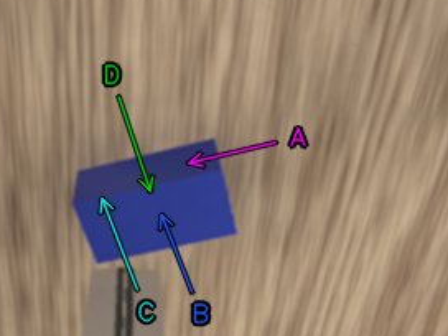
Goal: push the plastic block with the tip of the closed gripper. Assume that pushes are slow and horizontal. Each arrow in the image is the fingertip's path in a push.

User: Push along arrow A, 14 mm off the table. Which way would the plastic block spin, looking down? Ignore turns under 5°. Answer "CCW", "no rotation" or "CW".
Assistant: CCW
